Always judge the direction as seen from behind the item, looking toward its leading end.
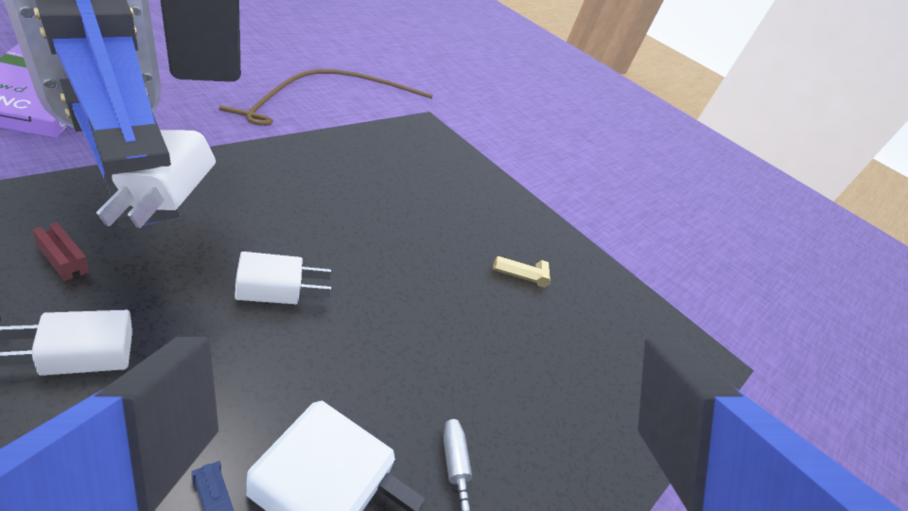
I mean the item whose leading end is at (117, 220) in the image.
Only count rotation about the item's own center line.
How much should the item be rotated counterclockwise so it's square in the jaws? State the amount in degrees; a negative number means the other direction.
22
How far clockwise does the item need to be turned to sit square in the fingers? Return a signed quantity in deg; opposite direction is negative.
-22
